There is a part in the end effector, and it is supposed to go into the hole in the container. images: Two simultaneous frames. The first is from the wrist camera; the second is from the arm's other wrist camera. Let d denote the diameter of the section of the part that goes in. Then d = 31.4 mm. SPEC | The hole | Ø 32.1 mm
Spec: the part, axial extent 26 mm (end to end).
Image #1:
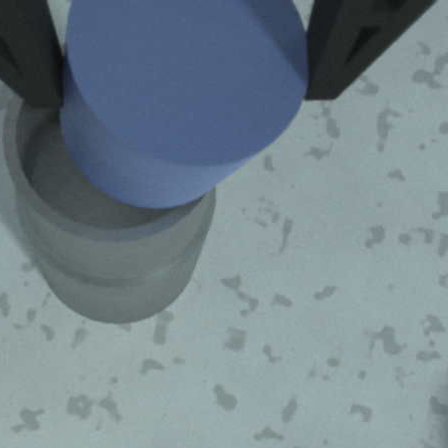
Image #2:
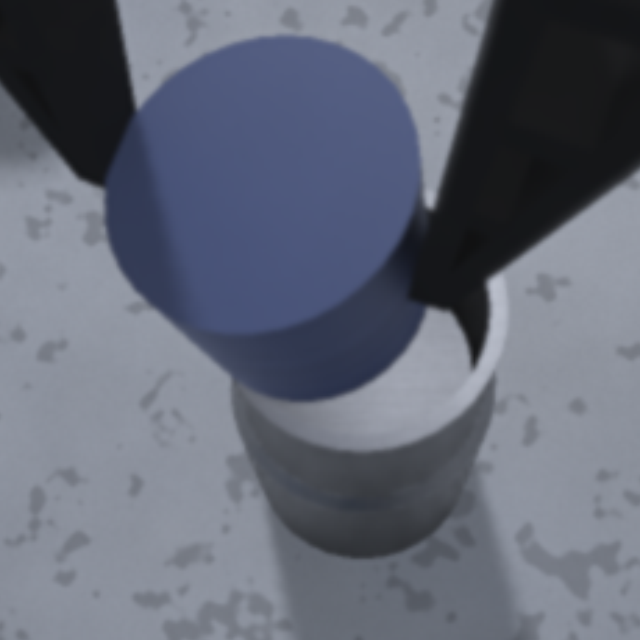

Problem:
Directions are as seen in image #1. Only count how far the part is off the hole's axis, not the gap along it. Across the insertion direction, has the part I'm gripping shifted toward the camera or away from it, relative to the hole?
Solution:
It has shifted away from the camera.

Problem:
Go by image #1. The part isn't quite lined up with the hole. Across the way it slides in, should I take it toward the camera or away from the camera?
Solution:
toward

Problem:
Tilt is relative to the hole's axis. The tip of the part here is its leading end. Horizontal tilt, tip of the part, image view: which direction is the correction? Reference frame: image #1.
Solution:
Right

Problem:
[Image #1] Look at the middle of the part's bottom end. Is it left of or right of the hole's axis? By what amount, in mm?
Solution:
right, 6.0 mm

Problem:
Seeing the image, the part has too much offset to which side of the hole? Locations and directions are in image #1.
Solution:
The right
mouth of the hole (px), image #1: [113, 135]
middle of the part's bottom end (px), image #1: [150, 120]
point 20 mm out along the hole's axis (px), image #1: [111, 85]
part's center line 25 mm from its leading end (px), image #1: [189, 50]
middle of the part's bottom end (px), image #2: [311, 289]
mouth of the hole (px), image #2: [361, 310]
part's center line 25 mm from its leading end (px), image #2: [260, 186]
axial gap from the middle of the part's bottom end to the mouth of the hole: 4.1 mm
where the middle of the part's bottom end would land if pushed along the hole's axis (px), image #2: [313, 301]
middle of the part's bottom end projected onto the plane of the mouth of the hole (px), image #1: [150, 129]
